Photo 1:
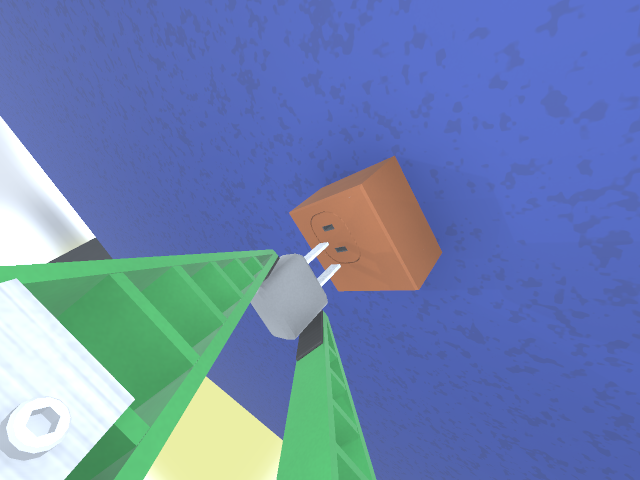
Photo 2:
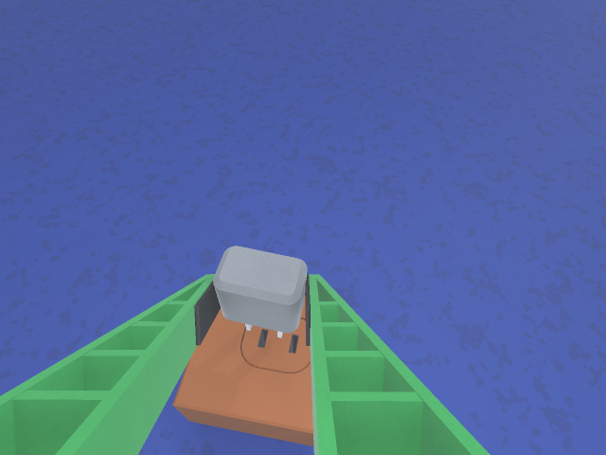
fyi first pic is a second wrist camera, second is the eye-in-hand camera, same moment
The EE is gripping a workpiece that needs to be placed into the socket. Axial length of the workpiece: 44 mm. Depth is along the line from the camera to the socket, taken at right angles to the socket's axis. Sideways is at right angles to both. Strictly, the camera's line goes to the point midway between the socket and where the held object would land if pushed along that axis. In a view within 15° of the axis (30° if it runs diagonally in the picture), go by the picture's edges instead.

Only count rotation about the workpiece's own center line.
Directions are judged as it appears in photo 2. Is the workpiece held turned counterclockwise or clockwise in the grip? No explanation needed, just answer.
clockwise
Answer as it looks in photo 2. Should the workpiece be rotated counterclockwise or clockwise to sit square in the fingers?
counterclockwise
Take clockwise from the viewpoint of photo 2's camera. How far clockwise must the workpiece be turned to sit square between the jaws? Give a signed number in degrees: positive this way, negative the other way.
-12
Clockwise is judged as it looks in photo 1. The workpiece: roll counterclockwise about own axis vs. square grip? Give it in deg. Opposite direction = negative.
-12
